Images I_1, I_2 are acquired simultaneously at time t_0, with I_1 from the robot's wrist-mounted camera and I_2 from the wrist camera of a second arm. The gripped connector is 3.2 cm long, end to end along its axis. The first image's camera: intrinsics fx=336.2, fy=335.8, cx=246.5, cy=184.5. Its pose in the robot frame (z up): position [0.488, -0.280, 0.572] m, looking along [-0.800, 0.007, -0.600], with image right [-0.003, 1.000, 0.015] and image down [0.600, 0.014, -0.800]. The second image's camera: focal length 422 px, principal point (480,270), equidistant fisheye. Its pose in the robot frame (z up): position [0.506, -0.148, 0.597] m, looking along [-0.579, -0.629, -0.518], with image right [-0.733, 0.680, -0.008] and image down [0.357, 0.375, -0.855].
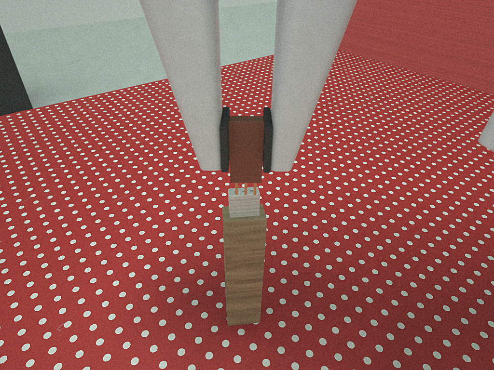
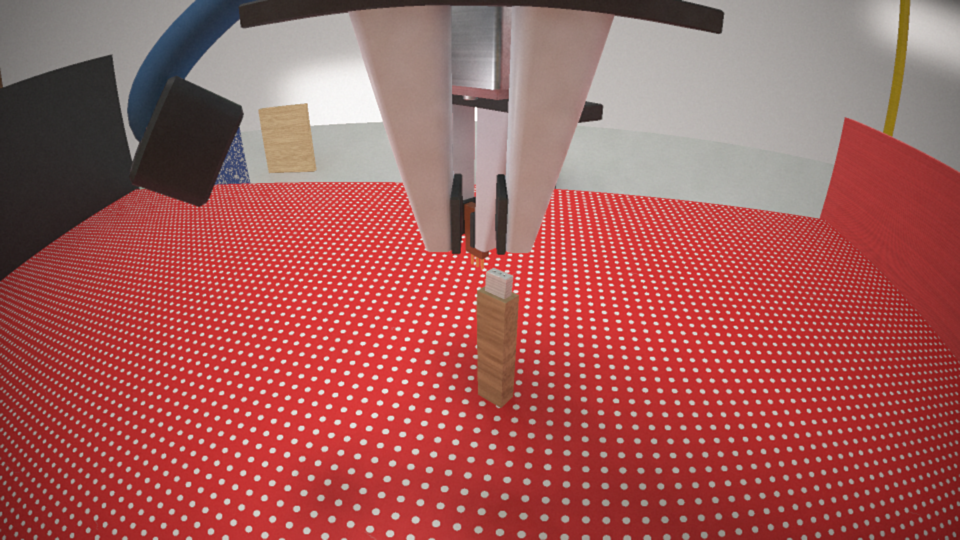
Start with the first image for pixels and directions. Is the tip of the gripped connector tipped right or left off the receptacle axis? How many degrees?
0 deg

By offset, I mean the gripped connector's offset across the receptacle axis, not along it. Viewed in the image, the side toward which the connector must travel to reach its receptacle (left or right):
Left

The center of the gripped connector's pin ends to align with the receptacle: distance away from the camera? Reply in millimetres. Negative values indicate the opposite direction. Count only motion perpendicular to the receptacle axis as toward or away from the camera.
17.7

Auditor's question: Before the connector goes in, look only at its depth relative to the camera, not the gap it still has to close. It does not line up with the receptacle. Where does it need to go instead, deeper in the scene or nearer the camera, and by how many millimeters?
Deeper in the scene, 17.7 mm

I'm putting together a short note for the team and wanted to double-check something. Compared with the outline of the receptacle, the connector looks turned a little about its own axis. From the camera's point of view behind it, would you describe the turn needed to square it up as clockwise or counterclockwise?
Counterclockwise

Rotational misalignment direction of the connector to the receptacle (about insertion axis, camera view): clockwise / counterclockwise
clockwise

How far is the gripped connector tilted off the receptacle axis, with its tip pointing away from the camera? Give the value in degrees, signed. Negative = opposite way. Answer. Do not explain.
6

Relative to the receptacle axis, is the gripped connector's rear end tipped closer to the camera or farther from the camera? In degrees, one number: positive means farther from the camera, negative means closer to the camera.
-6

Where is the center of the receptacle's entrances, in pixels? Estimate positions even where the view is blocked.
(243,190)

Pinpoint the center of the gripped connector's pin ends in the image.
(245,194)

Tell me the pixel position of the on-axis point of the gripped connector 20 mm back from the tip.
(246,149)

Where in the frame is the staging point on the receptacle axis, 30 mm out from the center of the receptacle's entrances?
(243,126)

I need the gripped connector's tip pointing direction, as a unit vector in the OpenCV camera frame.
[-0.01, 0.80, 0.60]

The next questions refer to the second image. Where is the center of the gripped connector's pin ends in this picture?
(477,266)

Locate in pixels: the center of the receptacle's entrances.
(499,273)

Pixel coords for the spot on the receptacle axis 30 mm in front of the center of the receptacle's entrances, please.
(504,219)

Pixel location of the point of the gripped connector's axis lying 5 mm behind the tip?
(477,257)

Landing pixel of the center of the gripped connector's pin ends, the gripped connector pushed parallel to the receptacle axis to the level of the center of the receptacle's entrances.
(476,283)

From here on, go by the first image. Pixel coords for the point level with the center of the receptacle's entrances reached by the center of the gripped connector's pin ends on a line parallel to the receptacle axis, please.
(245,214)

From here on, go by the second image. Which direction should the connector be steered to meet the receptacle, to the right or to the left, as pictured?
It should be steered to the right.
